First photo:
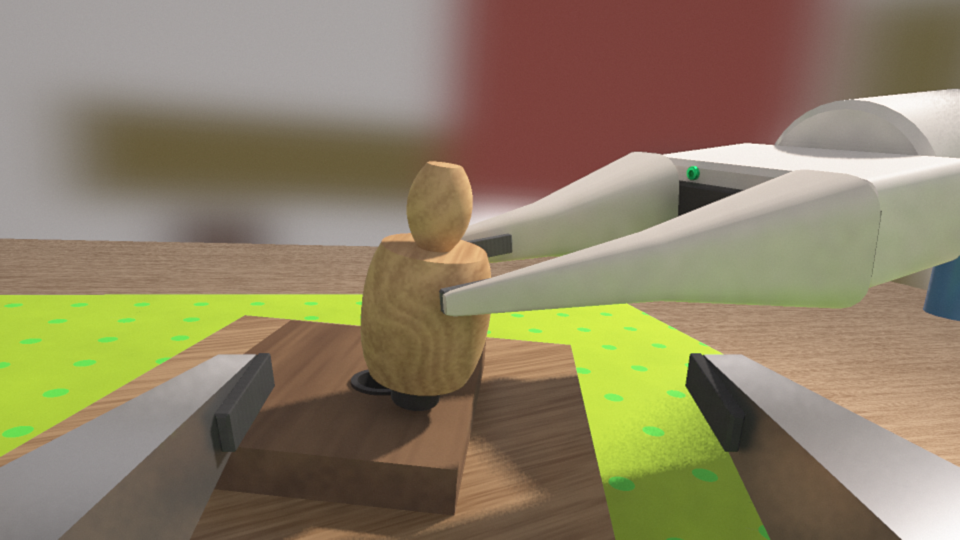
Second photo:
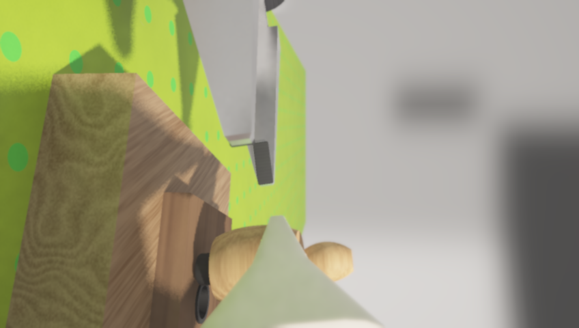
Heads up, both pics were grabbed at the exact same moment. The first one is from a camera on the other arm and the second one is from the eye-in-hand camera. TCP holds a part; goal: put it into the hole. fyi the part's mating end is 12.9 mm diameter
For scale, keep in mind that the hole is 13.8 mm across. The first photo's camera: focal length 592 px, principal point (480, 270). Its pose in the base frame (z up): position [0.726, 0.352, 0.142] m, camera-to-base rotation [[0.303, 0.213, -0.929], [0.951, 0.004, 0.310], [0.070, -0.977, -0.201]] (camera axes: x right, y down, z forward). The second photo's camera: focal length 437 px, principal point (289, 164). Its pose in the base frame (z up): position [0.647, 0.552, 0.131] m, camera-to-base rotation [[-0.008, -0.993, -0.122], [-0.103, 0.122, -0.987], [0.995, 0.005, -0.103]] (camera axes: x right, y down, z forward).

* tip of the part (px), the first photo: (415, 398)
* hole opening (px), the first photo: (382, 379)
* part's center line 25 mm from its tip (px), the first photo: (426, 310)
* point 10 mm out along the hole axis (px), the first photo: (383, 346)
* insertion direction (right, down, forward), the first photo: [-0.07, 0.98, 0.20]
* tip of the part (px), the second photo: (200, 269)
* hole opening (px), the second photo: (203, 302)
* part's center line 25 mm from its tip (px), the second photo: (259, 265)
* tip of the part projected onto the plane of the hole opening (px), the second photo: (198, 269)
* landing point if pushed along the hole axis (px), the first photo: (414, 402)
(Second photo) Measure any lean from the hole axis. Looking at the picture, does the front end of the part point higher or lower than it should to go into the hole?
lower
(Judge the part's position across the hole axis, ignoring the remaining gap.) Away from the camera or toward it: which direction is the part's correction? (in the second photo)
Away from the camera.
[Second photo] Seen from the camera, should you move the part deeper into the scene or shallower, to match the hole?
Deeper
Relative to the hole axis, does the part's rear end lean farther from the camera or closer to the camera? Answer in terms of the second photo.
closer
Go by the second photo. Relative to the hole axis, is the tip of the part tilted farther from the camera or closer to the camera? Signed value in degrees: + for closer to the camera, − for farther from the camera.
-5
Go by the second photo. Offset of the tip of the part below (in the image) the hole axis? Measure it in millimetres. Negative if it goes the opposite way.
-13.1
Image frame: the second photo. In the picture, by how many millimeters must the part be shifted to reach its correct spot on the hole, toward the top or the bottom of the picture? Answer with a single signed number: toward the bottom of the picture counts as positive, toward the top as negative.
+13.1 mm
